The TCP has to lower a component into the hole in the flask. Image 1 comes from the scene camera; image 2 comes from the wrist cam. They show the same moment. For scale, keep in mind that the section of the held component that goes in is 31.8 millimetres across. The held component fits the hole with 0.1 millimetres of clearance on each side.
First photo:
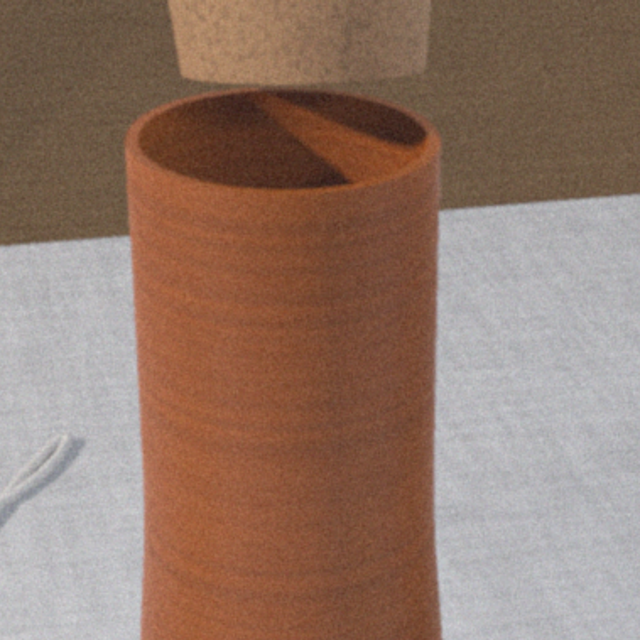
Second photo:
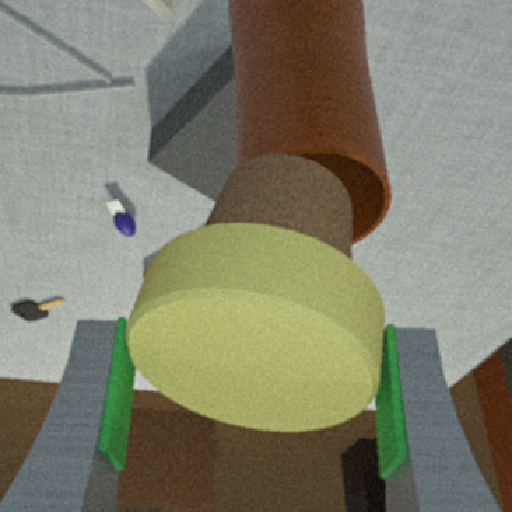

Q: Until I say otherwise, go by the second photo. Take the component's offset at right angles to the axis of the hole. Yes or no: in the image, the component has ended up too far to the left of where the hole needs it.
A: Yes
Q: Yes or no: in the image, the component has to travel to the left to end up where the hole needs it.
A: No
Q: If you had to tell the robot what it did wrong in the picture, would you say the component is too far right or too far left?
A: I'd say it's too far left.
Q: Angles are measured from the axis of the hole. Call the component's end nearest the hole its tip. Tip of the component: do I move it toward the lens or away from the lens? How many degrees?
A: Toward the lens, 5°
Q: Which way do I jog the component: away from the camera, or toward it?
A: away
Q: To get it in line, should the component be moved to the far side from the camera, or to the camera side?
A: To the far side from the camera, 6 mm.
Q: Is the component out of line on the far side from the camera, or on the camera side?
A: On the camera side, 6 mm.
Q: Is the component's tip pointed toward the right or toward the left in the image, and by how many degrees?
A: Toward the right, 11°
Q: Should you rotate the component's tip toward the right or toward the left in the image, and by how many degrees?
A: Toward the left, 11°
